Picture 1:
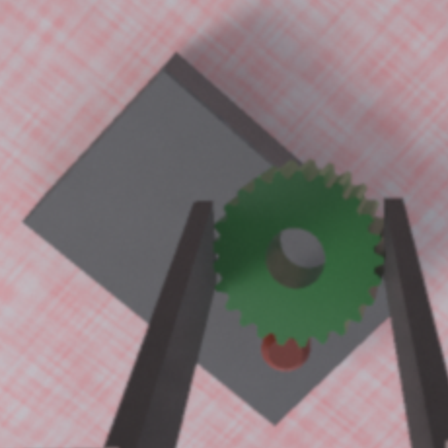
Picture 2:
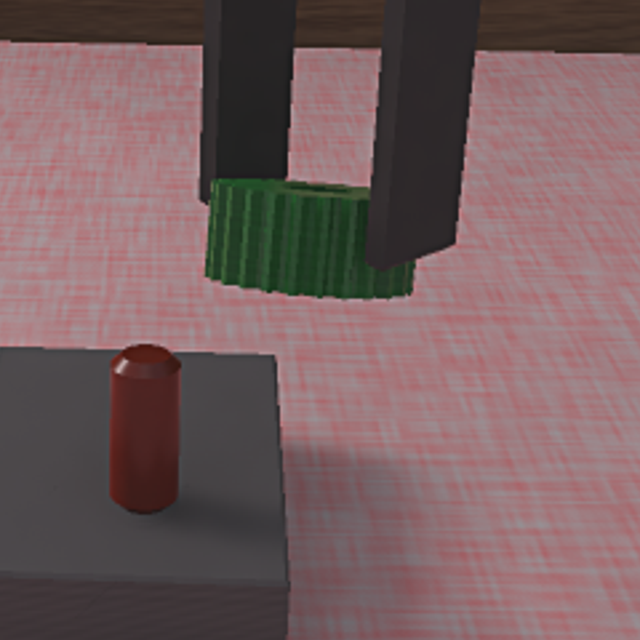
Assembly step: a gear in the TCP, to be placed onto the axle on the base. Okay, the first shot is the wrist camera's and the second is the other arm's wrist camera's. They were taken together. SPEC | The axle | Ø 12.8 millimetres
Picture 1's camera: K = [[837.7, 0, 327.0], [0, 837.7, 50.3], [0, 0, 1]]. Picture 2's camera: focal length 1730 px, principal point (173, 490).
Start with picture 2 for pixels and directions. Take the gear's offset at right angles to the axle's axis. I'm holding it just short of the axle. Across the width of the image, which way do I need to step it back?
To the left.

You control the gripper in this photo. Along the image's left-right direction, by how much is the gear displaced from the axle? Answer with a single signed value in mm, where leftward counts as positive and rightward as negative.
-29 mm

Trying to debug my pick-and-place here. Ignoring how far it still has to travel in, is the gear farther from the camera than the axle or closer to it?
Farther

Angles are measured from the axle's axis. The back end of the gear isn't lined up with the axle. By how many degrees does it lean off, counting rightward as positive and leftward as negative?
+2°

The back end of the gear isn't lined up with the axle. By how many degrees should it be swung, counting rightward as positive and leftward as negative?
-2°

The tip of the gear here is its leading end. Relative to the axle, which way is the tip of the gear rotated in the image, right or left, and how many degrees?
Left, 2 degrees

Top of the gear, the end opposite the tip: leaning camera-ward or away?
Away

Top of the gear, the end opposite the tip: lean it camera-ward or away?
Camera-ward
